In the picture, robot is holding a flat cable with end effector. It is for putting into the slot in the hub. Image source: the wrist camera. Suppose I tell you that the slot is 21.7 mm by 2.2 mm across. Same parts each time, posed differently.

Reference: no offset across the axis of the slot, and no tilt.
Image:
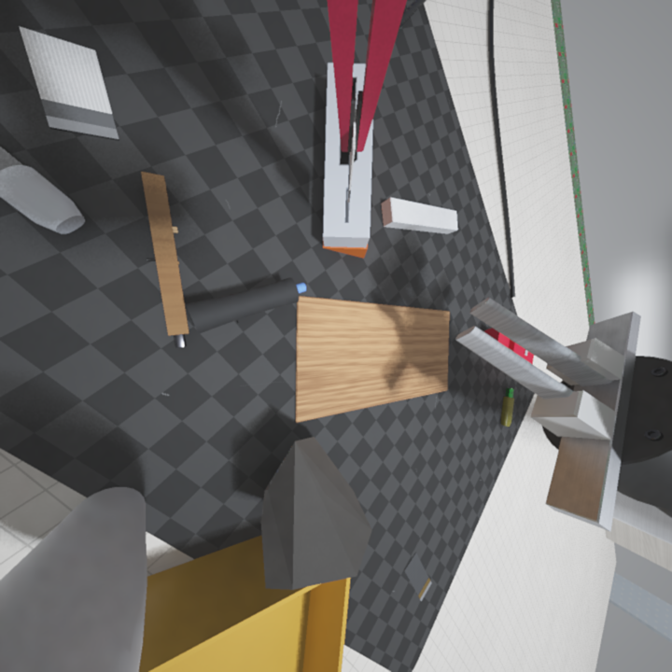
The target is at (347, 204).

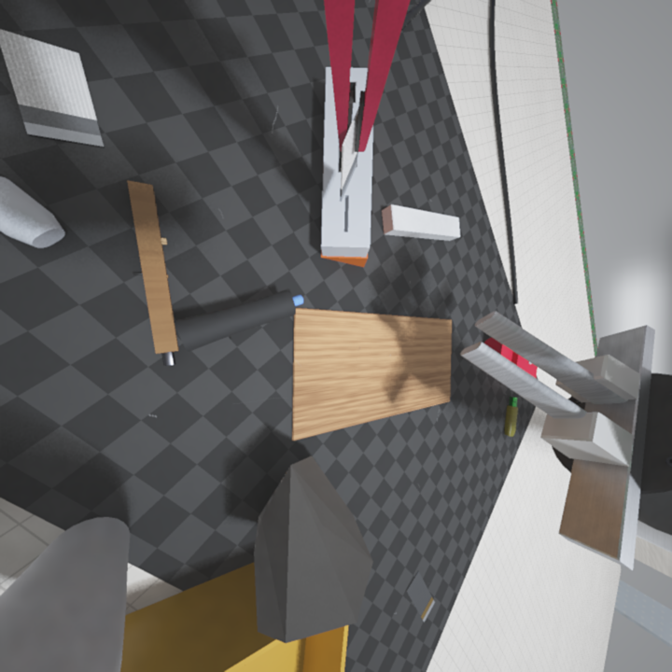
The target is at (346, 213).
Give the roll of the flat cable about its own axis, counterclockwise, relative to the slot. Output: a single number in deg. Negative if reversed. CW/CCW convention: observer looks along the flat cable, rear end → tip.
-21
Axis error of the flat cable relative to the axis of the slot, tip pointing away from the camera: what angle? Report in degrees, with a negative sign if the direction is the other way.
0
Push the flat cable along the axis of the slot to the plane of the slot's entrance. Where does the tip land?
(346, 199)

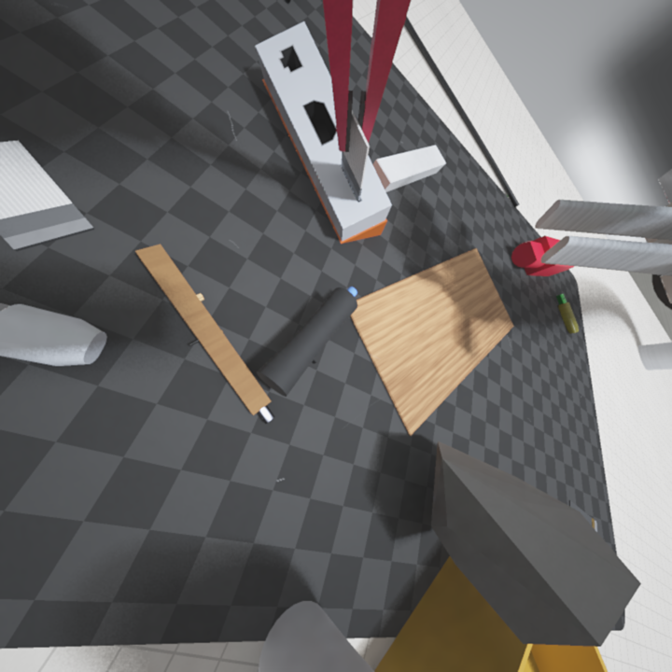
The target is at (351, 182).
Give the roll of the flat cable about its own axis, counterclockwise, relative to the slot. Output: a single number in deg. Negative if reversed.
0
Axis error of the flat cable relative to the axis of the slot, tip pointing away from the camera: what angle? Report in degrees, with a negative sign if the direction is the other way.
0
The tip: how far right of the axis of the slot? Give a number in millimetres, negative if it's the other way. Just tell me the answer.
0
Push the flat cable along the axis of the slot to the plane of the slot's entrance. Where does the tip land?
(350, 183)

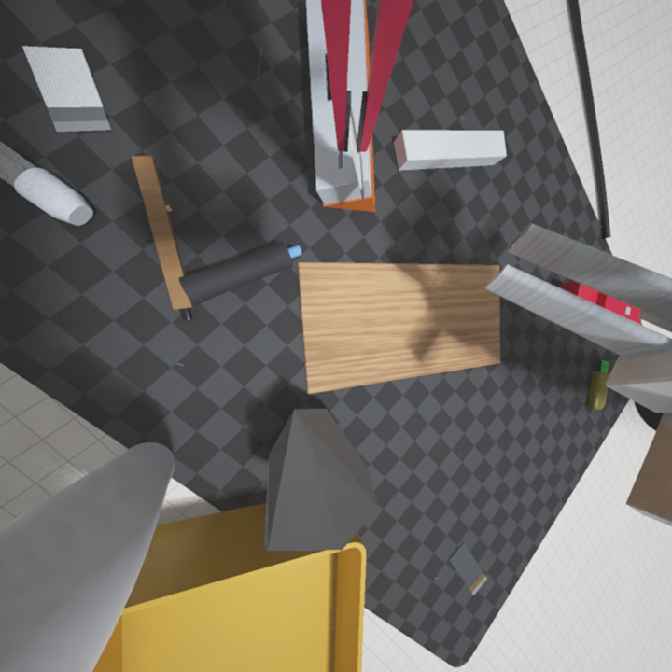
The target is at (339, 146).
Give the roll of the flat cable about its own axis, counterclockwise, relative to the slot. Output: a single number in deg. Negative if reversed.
2
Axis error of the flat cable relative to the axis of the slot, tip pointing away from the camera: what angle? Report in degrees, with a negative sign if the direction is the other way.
-3
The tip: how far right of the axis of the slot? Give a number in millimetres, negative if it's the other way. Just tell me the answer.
7
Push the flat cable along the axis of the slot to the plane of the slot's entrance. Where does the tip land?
(362, 182)

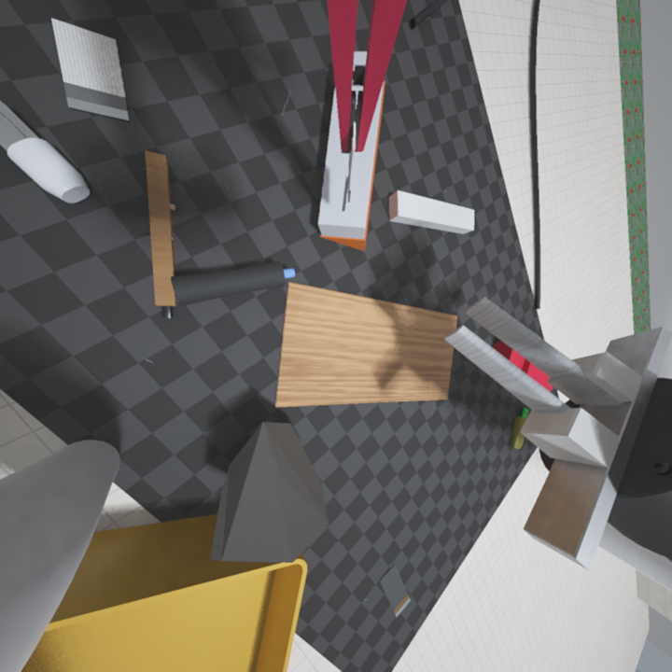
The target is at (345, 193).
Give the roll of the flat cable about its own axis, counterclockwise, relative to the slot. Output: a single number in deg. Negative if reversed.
6
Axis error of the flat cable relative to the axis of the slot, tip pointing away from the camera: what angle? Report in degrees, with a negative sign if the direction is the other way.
1
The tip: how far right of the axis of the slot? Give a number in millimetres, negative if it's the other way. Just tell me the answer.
3
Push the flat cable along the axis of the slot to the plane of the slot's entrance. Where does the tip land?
(350, 203)

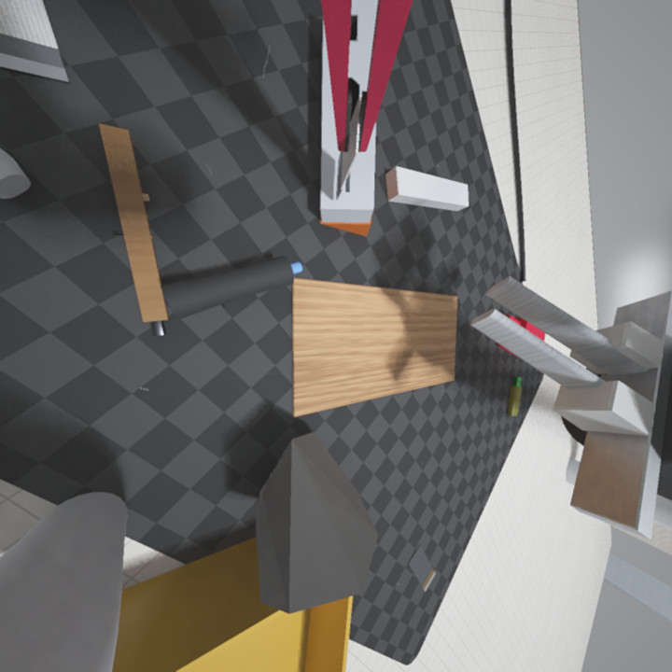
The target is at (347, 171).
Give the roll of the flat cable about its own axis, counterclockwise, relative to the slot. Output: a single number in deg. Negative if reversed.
-2
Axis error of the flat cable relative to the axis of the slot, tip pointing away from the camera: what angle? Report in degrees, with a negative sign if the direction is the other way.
1
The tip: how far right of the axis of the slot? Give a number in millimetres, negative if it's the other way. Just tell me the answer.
-5
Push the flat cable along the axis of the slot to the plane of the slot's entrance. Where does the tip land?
(337, 183)
